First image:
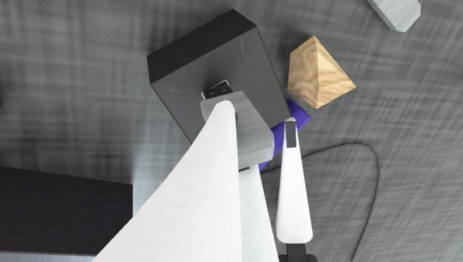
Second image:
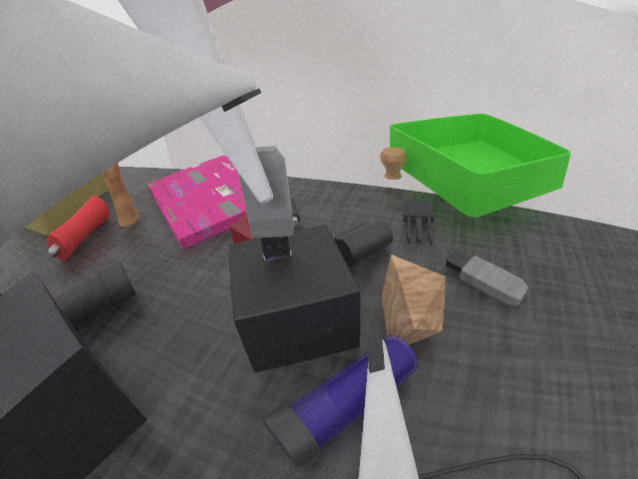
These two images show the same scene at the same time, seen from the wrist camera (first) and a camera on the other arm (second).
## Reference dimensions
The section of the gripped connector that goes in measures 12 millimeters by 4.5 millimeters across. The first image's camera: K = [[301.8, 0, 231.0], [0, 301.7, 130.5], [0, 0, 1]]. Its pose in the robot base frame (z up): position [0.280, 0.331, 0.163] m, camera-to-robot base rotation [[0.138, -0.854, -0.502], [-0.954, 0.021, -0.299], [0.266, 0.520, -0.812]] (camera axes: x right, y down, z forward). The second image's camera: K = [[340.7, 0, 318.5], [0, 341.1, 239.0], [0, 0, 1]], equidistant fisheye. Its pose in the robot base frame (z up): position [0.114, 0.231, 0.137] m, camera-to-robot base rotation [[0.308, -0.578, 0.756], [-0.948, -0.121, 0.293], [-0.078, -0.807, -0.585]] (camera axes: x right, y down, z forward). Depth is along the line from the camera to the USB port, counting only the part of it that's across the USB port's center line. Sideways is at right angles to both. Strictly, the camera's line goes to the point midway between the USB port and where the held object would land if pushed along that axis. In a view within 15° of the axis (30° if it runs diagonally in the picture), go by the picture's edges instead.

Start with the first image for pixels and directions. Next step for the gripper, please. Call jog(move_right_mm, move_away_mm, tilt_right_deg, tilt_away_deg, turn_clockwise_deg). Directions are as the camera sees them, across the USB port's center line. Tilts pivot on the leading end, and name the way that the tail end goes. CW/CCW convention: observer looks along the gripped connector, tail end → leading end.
jog(0.0, 0.2, 0, 0, -16)
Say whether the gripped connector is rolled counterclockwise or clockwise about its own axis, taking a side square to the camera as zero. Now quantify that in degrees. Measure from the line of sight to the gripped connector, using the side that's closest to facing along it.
clockwise, 16°
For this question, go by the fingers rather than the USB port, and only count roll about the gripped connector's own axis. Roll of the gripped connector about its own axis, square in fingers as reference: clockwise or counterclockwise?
clockwise
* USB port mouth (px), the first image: (216, 91)
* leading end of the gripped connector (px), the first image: (216, 91)
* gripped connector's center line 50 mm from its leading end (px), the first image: (251, 155)
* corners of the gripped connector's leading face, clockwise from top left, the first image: (202, 90), (228, 83), (229, 92), (204, 98)
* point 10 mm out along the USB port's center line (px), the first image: (221, 100)
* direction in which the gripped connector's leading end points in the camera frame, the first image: [-0.27, -0.52, 0.81]
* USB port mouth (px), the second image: (277, 254)
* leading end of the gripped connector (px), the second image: (277, 253)
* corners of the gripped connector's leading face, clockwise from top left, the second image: (265, 251), (290, 250), (289, 256), (264, 256)
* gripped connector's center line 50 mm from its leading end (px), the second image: (259, 154)
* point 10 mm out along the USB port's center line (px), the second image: (274, 237)
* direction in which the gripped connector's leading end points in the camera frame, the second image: [0.08, 0.81, 0.58]
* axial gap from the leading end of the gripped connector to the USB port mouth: 0.5 mm
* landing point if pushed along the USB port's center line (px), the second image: (277, 254)
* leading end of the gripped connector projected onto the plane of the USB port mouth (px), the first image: (216, 90)
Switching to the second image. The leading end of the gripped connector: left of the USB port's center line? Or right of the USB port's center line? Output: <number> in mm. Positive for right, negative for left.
0.0
